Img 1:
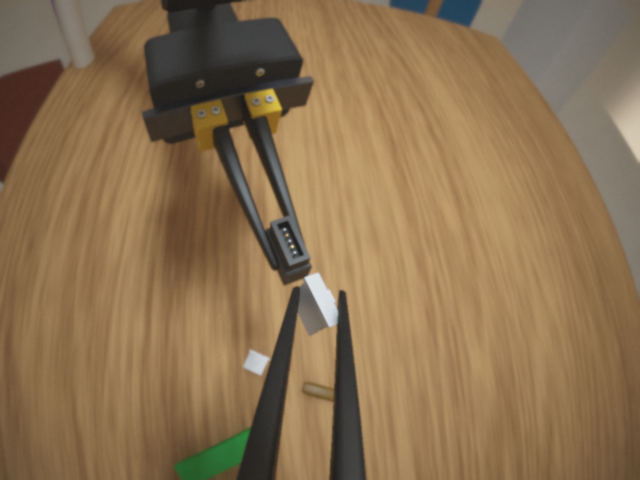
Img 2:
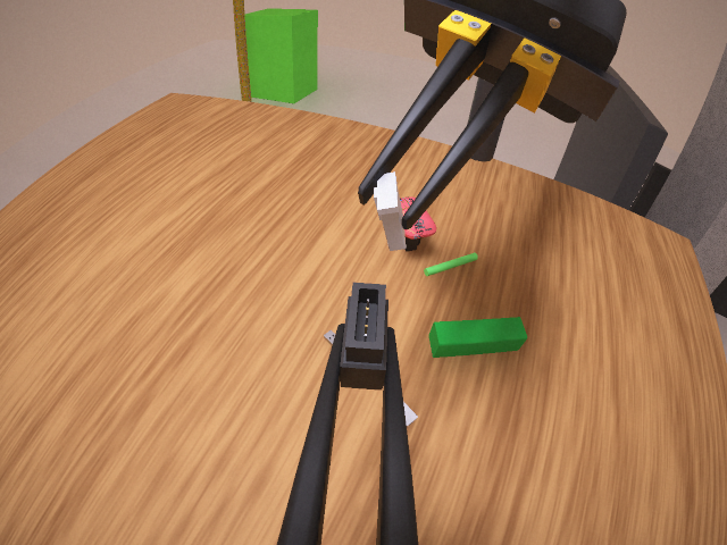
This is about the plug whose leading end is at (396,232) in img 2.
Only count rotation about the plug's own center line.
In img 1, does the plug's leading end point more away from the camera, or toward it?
away
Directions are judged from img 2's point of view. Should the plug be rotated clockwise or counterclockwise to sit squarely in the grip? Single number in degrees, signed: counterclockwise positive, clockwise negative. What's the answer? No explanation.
-33.9
